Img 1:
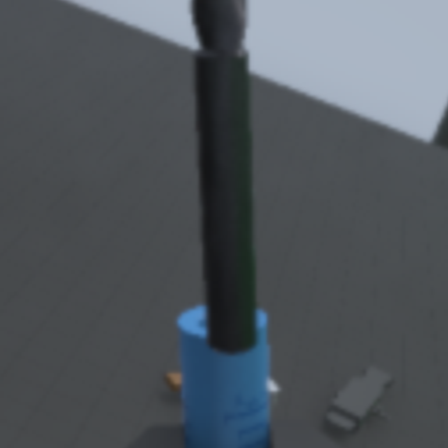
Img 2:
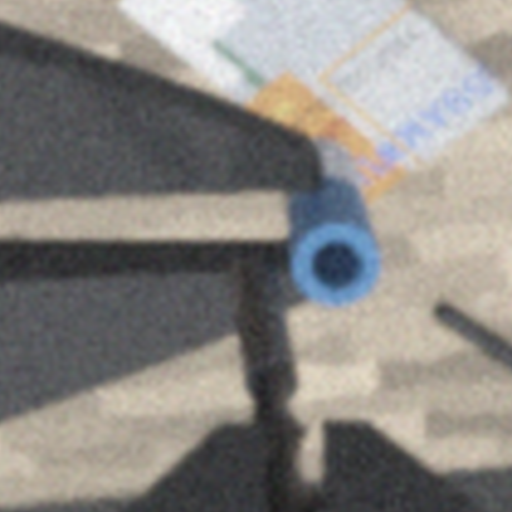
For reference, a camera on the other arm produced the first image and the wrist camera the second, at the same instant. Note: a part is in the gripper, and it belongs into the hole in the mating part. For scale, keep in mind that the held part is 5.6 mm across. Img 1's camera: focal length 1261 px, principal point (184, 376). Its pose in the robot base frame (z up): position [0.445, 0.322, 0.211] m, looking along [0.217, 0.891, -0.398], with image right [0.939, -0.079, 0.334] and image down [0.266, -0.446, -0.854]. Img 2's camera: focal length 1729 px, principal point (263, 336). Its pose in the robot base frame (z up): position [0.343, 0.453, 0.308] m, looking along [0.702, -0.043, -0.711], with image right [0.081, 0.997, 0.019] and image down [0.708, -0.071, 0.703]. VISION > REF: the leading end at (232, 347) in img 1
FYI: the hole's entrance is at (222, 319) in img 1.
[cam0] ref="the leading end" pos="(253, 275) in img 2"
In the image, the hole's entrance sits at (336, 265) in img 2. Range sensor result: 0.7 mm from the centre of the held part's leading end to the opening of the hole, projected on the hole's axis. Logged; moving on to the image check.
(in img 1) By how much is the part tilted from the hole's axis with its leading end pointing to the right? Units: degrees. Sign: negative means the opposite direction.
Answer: +0.3
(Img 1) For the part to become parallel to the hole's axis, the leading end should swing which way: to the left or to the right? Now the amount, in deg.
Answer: left, 0.3°
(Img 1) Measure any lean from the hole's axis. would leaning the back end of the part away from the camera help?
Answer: no
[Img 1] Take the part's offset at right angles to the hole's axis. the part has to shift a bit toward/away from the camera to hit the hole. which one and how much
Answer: away, 9.7 mm
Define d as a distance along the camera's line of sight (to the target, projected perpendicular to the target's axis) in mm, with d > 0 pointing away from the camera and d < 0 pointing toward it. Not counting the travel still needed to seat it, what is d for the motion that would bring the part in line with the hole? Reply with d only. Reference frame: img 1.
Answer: 9.7
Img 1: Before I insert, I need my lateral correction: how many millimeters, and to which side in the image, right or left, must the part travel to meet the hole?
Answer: 1.0 mm, left
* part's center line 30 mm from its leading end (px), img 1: (221, 63)
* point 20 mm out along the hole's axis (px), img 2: (349, 330)
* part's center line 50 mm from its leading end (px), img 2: (287, 469)
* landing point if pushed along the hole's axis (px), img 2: (252, 273)
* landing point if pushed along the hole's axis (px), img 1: (232, 353)
